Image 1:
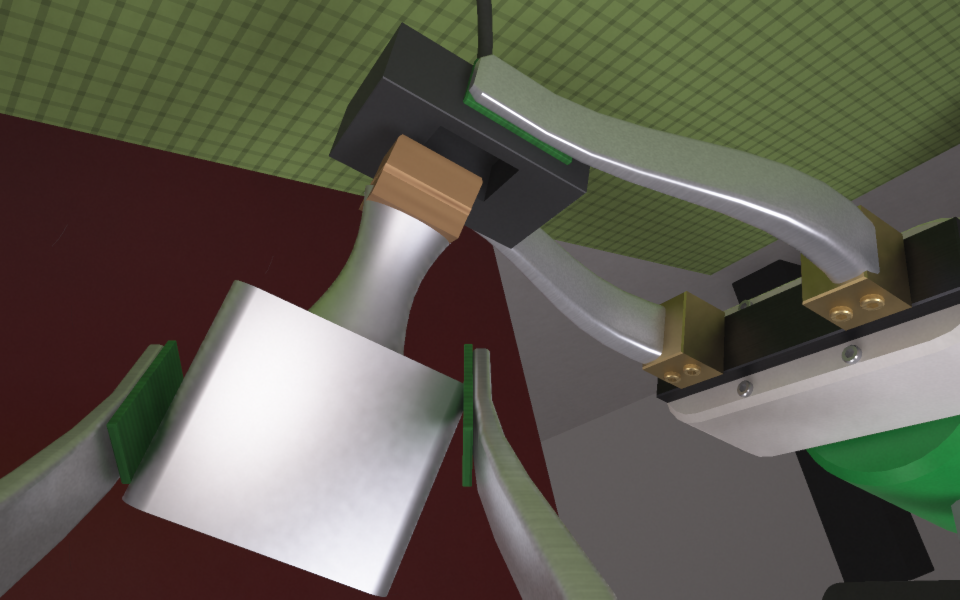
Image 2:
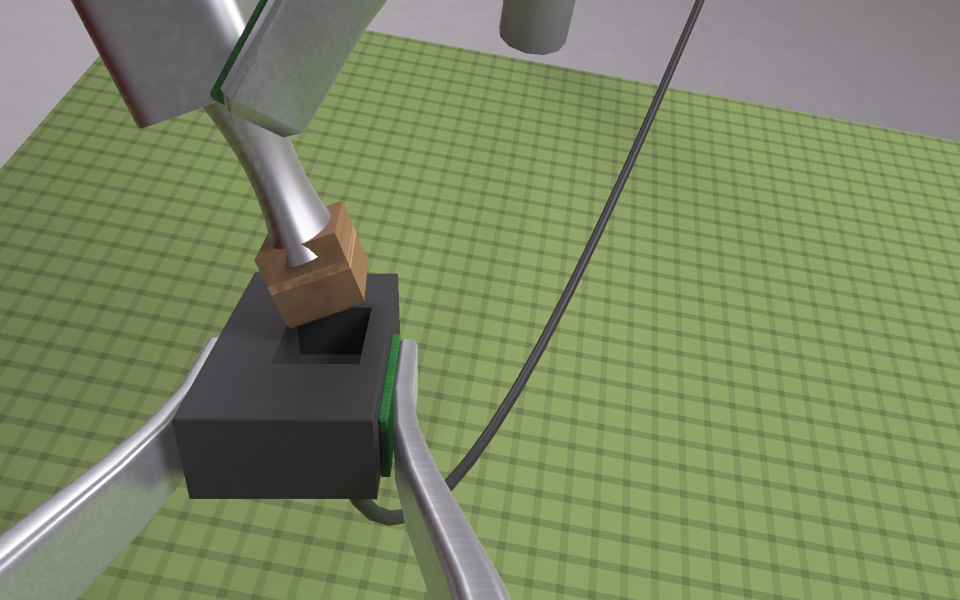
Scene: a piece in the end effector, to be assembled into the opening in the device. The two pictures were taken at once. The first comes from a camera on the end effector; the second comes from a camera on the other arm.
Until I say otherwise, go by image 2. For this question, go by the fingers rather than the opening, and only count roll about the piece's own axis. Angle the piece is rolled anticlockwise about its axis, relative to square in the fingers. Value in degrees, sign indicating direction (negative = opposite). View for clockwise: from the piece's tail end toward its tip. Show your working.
Across its tip, its midline runs from (297, 306) to (365, 283)
Square in the fingers, that would run from (298, 311) to (364, 279)
So it's rolled about 20° clockwise
Answer: -20

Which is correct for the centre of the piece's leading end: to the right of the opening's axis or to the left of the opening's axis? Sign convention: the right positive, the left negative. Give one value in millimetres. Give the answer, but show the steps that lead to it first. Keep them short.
Tip at (331, 295), opening at (324, 333)
Gap along the axis ≈ 4.3 mm
Pushed straight in, it lands at (333, 315)
Its miss has a component of 10.0 px to the right
Scale that way ≈ 5.54 px/mm
Offset = 10.0 / 5.54 = 1.8 mm
Answer: 1.8

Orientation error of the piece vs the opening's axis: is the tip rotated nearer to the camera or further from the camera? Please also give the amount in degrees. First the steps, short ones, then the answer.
If it were straight, the piece would be seen about 62° from end-on
It's seen about 70° from end-on
Its tail end leans 70 - 62 = 8° further from the camera, so its tip points nearer to the camera
Answer: Nearer, 8 degrees

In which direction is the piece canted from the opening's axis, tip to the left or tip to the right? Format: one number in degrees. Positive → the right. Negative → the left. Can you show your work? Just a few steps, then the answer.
Tip at (331, 295)
50 mm back along its center line: (206, 21)
If it were straight, that would be at (307, 6)
The difference has a component of 104.0 px to the left
At about 6.71 px/mm, that's 104.0 / 6.71 = 15.5 mm
Its tail end leans asin(15.5 / 50) = 18° that way, so its tip points to the right
Answer: 18

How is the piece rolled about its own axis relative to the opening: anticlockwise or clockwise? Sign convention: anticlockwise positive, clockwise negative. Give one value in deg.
6

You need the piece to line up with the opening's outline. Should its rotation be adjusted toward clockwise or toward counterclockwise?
It should be adjusted toward clockwise.

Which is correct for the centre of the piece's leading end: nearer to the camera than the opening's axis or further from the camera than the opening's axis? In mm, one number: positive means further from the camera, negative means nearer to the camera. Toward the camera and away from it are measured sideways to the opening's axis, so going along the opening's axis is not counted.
6.4

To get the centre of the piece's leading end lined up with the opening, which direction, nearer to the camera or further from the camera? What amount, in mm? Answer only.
Nearer, 6.4 mm
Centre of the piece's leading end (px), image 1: (433, 165)
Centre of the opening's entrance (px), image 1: (463, 166)
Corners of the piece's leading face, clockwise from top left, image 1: (402, 134), (481, 178), (461, 194), (387, 154)
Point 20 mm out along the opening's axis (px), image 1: (444, 240)
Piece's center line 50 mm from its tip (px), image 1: (331, 386)
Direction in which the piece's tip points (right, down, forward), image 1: [0.38, -0.90, 0.23]
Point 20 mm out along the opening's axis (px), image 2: (315, 231)
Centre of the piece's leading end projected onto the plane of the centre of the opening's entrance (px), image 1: (437, 150)
